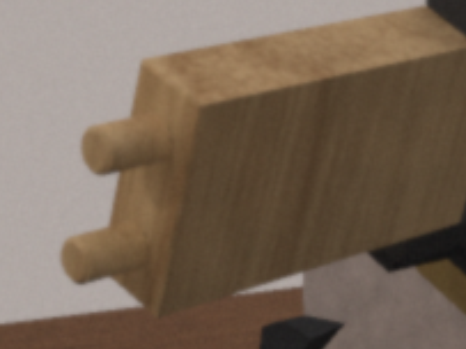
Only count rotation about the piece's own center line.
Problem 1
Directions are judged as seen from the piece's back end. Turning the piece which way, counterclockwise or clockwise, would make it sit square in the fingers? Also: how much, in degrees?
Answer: counterclockwise, 6.6°

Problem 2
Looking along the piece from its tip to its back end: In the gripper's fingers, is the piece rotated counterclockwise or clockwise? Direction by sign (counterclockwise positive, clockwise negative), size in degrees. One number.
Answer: 6.6
